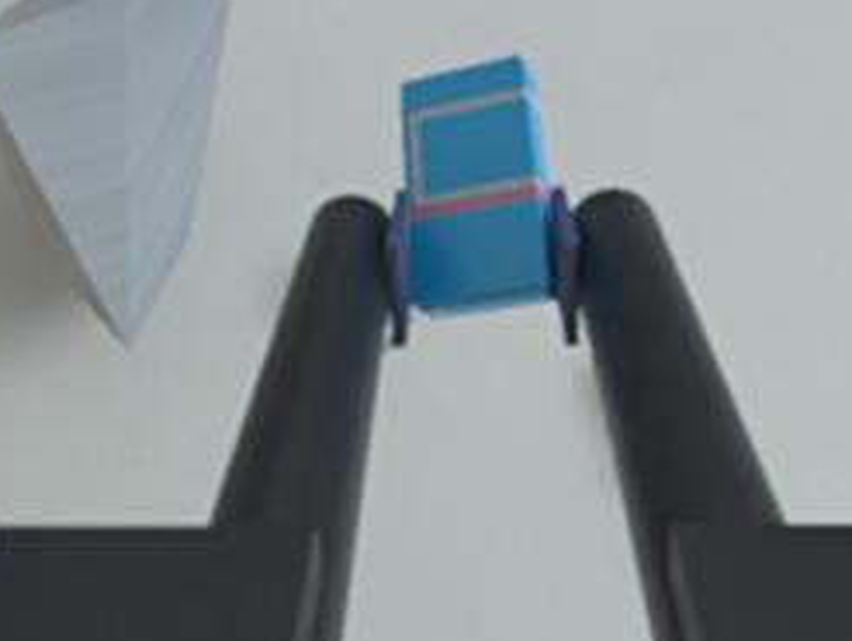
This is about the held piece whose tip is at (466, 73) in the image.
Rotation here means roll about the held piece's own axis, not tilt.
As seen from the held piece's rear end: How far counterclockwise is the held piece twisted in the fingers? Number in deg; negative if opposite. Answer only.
+18.4
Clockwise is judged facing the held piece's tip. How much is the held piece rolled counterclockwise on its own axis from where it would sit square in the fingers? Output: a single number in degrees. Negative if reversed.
-18.4
